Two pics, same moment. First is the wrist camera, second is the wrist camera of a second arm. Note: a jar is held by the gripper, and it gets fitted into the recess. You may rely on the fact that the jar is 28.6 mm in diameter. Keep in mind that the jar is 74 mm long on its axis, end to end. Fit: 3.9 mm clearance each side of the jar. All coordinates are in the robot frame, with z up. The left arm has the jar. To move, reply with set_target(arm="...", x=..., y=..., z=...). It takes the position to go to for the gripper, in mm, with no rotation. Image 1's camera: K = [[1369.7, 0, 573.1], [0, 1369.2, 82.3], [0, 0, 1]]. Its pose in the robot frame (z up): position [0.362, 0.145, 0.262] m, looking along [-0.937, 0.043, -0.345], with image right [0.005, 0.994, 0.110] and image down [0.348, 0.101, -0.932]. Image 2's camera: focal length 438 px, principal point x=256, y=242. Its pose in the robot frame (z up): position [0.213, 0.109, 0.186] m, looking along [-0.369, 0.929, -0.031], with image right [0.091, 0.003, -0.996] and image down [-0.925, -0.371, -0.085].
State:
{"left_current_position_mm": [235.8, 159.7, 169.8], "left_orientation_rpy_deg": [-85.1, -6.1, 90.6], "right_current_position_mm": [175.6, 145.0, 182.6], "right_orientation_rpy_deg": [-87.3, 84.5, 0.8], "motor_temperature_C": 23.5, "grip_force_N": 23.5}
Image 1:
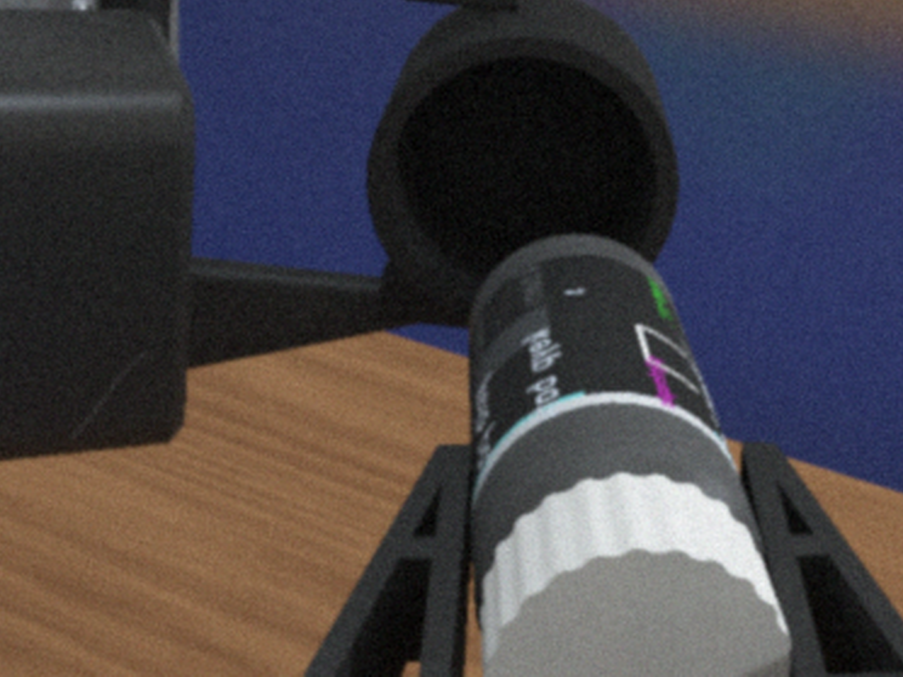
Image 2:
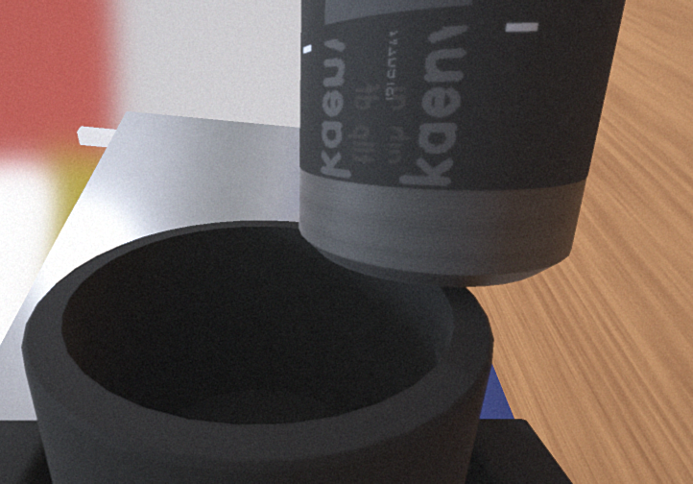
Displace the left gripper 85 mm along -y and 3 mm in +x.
set_target(arm="left", x=238.8, y=74.7, z=169.8)

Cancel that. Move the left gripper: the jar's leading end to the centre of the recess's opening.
set_target(arm="left", x=232.9, y=151.0, z=188.9)
